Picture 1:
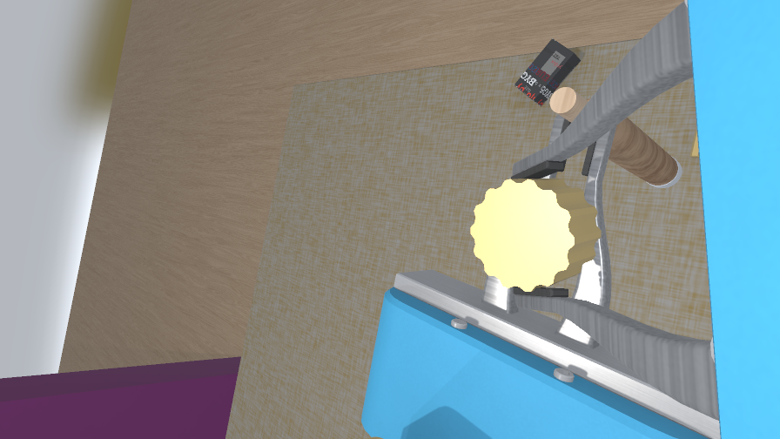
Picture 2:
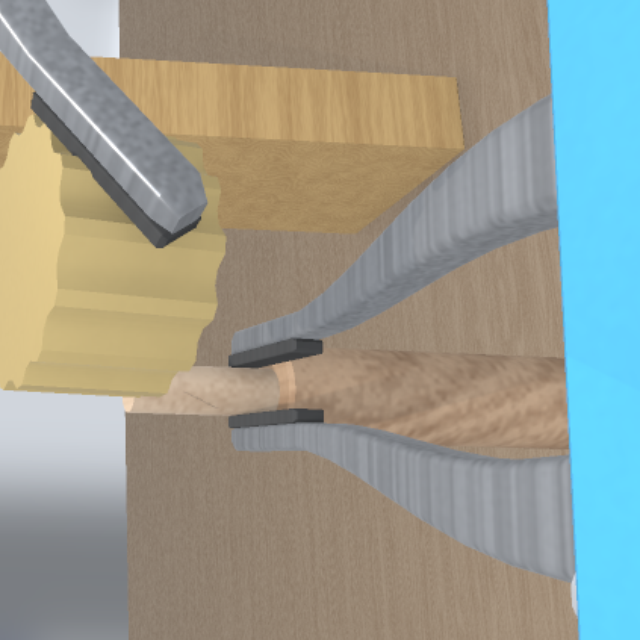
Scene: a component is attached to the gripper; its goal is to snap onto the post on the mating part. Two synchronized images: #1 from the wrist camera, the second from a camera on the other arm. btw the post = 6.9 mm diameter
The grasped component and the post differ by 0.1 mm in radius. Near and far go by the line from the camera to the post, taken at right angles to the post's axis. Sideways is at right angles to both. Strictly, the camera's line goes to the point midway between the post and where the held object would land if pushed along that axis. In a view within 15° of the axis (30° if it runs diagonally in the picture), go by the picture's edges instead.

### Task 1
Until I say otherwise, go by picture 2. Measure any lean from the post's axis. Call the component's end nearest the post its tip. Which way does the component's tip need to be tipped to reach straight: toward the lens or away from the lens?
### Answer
Toward the lens, by 10.1°.
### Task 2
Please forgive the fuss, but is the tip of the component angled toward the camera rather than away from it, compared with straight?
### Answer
No
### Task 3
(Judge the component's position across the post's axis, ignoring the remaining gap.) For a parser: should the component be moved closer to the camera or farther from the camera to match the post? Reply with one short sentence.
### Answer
It should be moved farther from the camera.
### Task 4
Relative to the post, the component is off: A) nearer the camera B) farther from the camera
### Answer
A
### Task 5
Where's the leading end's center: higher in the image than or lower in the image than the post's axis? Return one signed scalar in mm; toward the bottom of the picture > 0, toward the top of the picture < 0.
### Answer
-13.6
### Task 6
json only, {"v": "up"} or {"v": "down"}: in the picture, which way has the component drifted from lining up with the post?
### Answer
{"v": "up"}
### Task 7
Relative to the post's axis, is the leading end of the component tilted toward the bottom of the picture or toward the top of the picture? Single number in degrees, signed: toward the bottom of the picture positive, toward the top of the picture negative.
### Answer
1.9
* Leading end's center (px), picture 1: (547, 229)
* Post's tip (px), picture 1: (562, 100)
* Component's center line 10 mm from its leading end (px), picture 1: (527, 233)
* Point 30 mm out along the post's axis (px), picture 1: (506, 59)
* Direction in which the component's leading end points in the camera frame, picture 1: [0.71, -0.08, 0.70]
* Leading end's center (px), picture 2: (154, 270)
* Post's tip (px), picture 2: (128, 387)
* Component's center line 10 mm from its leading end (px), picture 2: (58, 260)
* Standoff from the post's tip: 6.7 mm
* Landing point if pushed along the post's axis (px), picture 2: (219, 274)
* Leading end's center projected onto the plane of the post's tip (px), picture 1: (558, 231)
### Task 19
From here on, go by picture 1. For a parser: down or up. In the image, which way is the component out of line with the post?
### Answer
down
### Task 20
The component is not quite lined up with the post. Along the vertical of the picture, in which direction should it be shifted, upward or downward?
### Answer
Upward
